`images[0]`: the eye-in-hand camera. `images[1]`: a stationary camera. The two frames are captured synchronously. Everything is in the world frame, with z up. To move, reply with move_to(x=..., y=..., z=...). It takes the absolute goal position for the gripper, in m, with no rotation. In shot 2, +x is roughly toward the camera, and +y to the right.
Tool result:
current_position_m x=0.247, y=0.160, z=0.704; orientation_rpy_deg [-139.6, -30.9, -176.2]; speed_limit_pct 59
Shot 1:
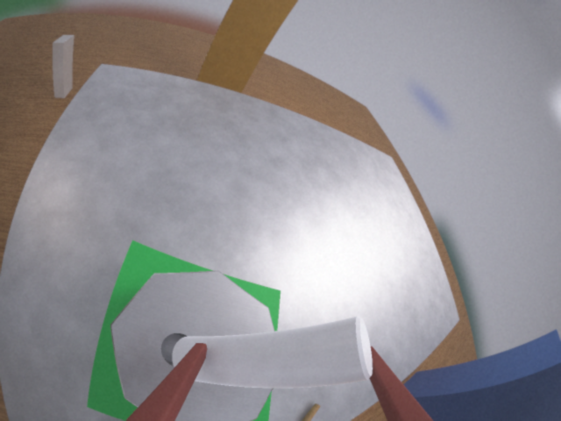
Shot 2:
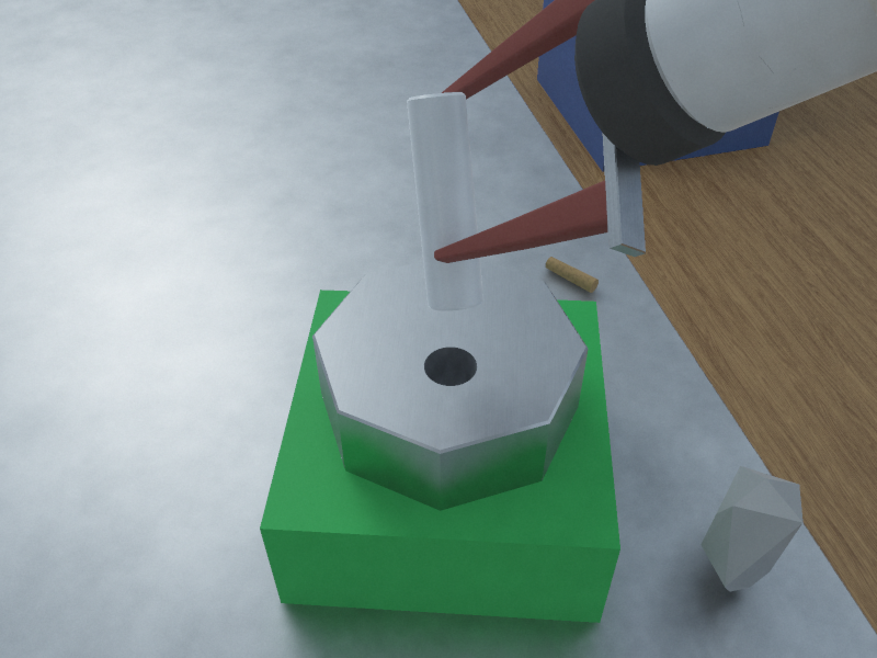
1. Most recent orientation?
[-139.6, -30.9, -176.2]
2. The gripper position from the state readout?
x=0.247, y=0.160, z=0.704
